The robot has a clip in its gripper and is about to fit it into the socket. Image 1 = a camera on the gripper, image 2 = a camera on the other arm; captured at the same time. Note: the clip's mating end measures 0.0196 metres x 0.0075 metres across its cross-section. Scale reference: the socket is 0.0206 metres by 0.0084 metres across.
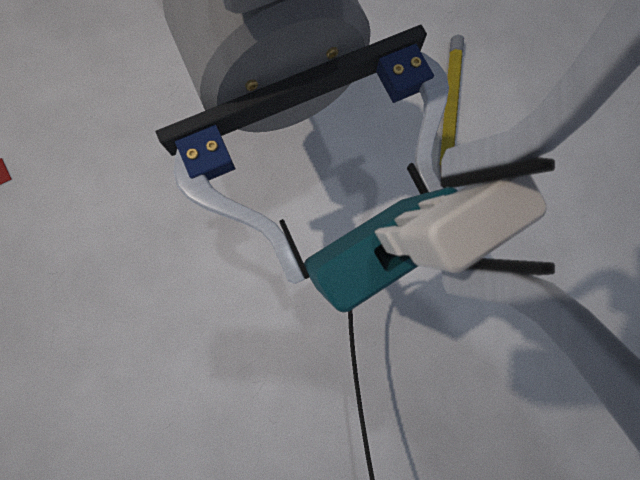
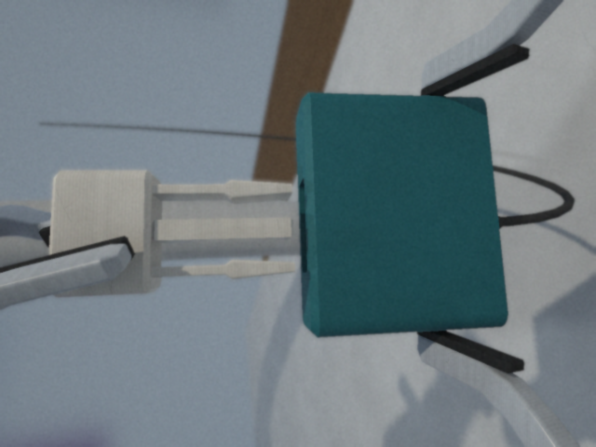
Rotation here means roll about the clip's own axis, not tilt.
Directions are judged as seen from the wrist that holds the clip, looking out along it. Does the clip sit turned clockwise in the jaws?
no
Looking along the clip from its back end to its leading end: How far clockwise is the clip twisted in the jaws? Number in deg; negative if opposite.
-31
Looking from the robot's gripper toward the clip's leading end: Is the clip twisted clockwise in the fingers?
no
